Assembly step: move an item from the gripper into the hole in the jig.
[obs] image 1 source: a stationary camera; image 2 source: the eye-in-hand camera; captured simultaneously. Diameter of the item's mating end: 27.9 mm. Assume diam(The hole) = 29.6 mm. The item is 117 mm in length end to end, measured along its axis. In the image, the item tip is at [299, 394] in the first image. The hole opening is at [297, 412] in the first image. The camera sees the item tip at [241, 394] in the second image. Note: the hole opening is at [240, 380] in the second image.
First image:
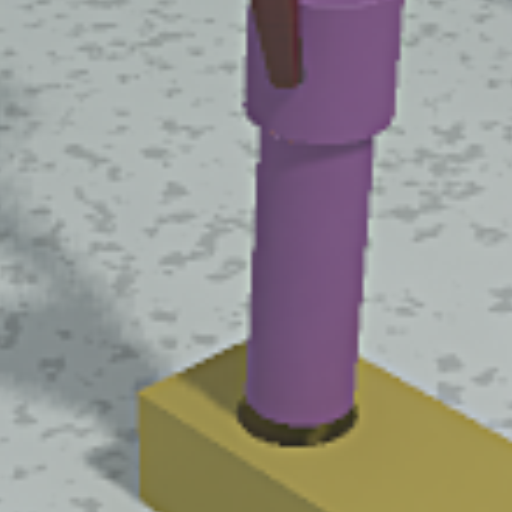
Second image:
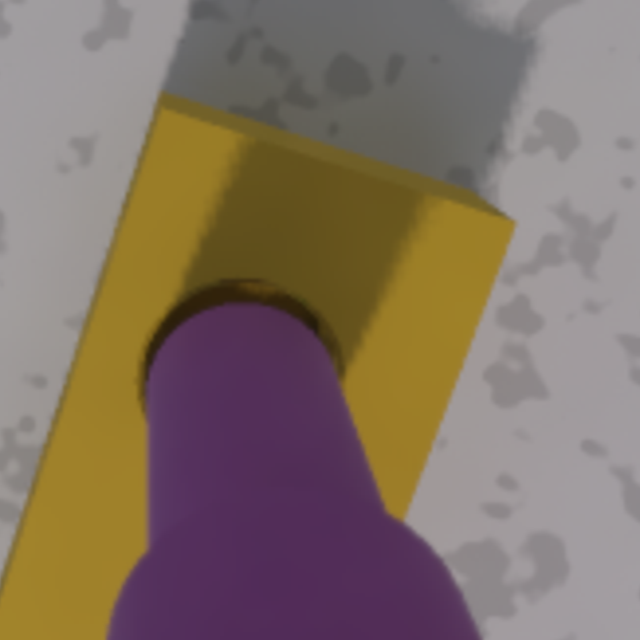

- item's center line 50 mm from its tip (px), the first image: [310, 224]
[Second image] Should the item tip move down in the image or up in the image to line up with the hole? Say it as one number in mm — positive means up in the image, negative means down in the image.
0.7
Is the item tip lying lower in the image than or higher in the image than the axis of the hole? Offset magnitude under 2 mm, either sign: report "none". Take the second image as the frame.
none
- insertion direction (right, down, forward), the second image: [0.06, -0.19, 0.98]
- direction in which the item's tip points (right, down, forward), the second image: [0.06, -0.25, 0.97]
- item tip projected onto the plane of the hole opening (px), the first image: [299, 413]
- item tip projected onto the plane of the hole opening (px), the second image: [239, 384]
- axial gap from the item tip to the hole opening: 5.9 mm
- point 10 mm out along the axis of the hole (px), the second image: [244, 397]
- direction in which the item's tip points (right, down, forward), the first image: [-0.05, 0.88, 0.47]
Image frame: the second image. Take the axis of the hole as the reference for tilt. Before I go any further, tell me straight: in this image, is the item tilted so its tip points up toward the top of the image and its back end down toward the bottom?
Yes
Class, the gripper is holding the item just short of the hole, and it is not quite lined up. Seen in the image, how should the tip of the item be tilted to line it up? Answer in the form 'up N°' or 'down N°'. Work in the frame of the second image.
down 3°
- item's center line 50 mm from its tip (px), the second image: [265, 529]
